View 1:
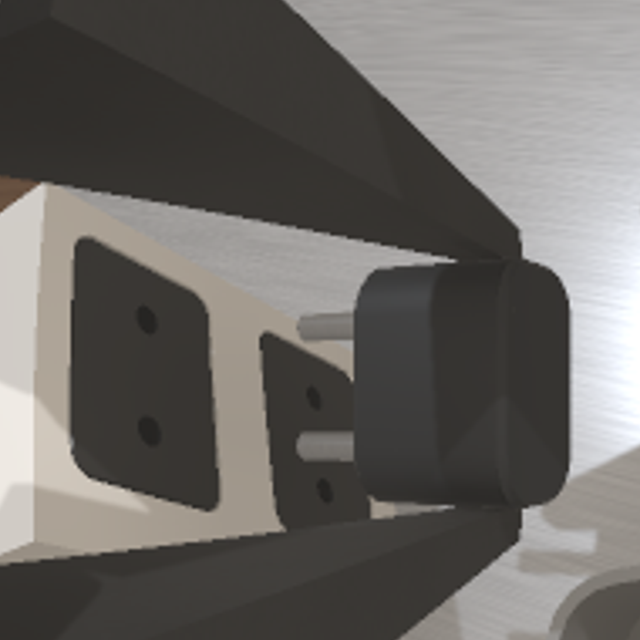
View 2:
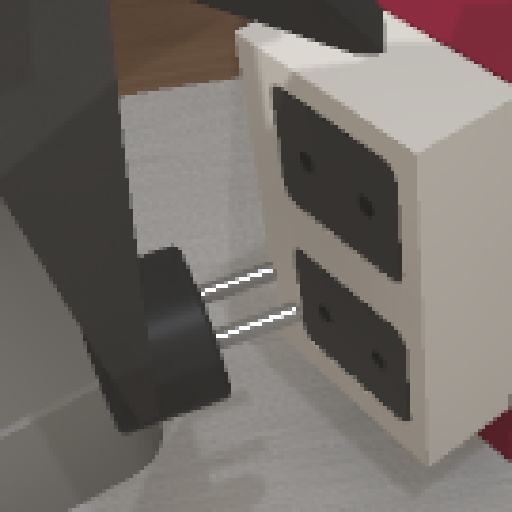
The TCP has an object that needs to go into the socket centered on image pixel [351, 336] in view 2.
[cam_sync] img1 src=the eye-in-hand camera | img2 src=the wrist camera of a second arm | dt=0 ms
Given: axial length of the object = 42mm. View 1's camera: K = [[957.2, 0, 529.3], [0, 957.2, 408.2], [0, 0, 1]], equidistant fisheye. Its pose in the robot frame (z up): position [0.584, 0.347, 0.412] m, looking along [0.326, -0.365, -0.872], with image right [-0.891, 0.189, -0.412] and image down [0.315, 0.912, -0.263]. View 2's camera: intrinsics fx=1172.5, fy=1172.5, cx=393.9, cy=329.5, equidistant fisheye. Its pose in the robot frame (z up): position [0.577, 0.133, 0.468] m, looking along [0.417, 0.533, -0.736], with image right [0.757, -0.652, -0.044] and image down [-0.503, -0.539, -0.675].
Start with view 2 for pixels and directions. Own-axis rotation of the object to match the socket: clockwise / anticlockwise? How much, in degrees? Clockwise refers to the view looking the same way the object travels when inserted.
clockwise, 16°
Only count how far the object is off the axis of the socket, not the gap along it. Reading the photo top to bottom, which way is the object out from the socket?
Toward the top
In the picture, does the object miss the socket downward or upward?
It misses upward in the picture.
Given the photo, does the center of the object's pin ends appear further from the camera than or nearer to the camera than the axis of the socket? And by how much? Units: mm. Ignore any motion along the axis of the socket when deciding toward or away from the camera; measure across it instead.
nearer, 18.4 mm
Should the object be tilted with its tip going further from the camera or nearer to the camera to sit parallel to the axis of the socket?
further
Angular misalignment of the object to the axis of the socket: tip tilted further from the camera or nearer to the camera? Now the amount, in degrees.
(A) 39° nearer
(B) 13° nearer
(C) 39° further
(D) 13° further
B
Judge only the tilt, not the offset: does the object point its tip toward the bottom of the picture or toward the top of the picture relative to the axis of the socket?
down
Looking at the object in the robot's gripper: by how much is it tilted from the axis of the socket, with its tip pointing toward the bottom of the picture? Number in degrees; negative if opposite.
13
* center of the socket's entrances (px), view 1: (319, 443)
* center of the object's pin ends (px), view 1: (302, 386)
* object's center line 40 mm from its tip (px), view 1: (530, 383)
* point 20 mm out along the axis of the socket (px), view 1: (407, 410)
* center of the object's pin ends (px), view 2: (285, 290)
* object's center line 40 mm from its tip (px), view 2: (102, 354)
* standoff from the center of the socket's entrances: 14.6 mm
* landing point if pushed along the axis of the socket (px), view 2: (340, 256)
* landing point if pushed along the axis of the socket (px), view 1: (235, 415)
